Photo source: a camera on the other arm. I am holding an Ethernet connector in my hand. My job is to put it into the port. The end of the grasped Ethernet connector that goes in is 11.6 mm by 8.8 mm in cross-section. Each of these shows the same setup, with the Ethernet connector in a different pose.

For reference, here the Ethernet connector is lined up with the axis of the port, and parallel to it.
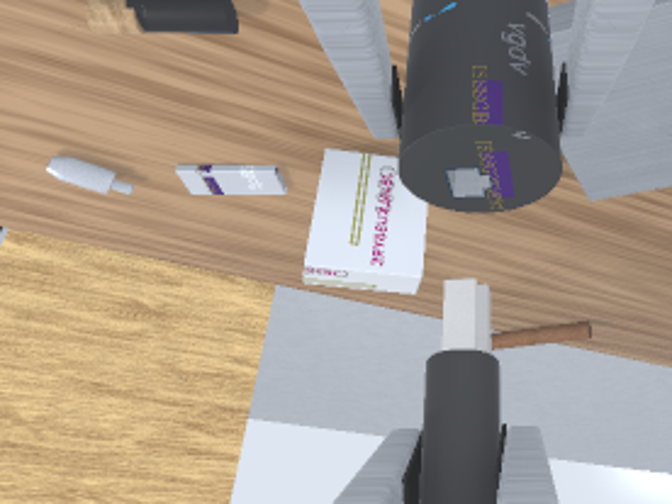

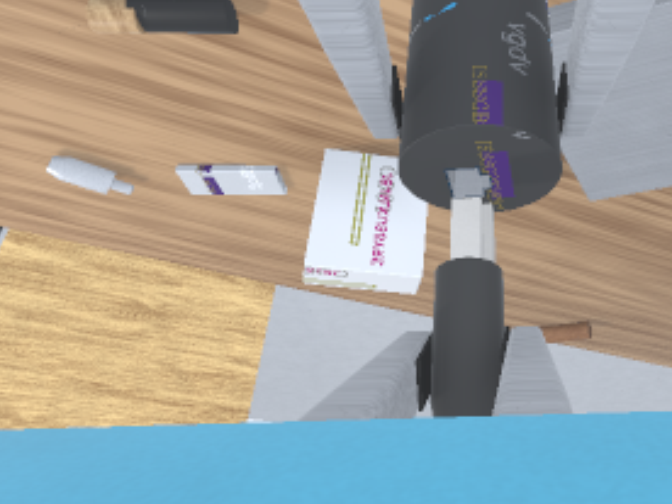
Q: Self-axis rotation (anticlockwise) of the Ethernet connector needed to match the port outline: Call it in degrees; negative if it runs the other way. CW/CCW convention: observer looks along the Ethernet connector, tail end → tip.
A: 0
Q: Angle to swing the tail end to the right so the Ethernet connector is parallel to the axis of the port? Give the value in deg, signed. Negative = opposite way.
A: 0
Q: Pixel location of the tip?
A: (469, 209)
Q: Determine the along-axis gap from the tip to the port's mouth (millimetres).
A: 7.8 mm

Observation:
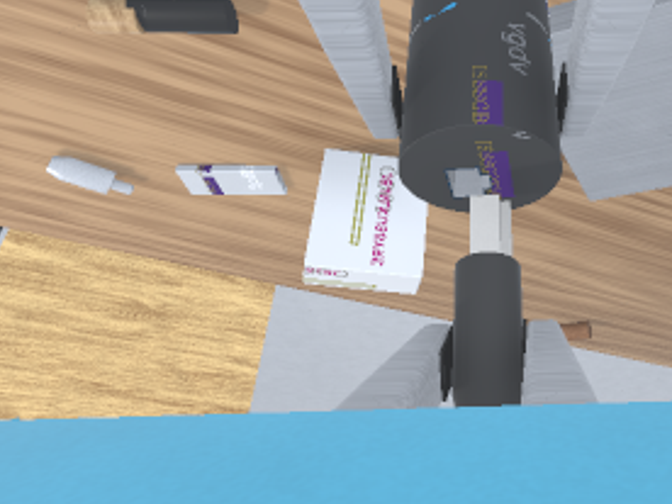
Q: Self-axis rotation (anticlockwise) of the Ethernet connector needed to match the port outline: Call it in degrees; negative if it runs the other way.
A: 0
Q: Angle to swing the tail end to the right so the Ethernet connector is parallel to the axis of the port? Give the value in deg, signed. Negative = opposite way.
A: 0
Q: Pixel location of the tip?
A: (487, 206)
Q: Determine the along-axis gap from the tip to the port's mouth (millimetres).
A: 5.1 mm
